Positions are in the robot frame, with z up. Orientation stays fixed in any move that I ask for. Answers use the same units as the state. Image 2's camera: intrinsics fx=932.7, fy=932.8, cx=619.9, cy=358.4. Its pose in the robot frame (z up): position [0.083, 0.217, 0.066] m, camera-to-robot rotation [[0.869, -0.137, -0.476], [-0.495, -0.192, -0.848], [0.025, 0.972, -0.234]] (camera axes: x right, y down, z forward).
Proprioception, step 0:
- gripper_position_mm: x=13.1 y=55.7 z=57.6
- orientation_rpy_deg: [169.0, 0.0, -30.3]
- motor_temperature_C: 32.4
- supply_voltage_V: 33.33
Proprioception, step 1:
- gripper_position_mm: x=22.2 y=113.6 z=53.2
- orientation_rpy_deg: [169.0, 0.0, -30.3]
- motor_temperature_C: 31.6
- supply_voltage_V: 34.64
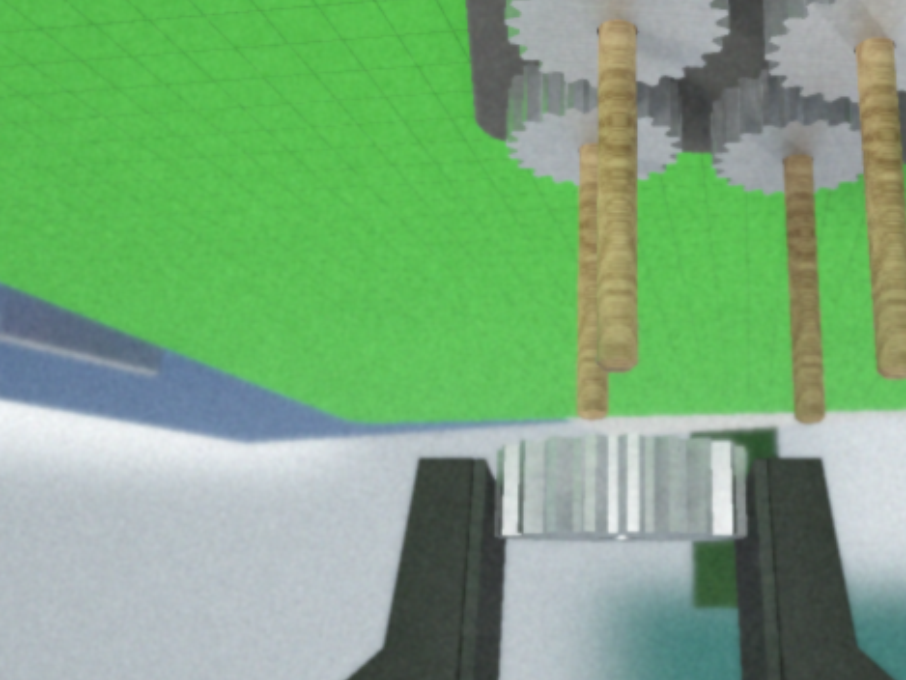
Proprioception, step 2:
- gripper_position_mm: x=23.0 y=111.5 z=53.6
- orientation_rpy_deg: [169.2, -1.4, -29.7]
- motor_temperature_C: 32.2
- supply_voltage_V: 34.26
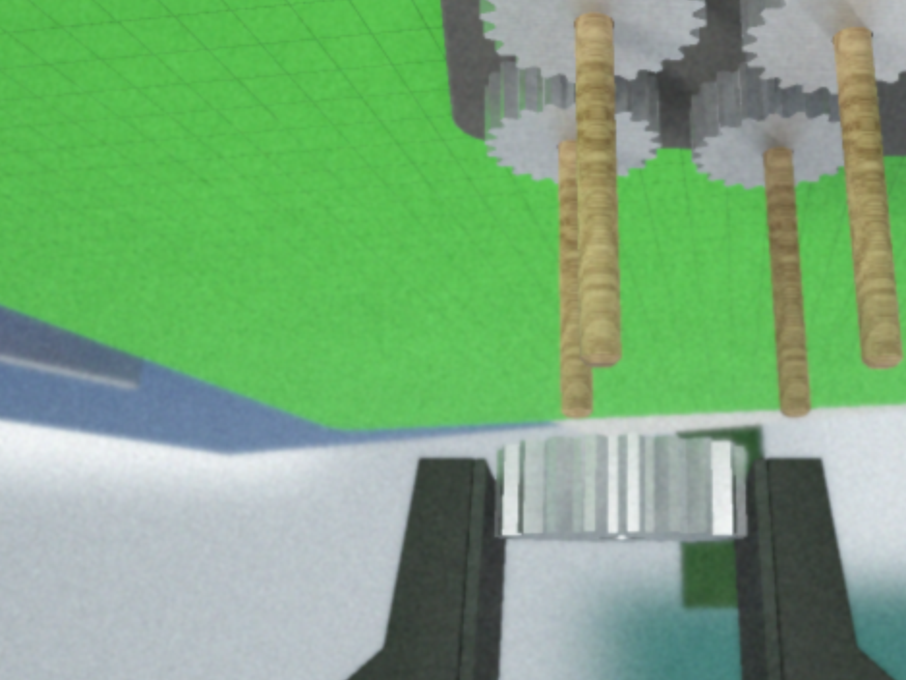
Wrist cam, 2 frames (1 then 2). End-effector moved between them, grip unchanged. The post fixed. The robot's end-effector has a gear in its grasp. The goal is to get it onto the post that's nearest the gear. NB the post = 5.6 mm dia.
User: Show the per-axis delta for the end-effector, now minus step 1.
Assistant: x=0.8 y=-2.1 z=0.4
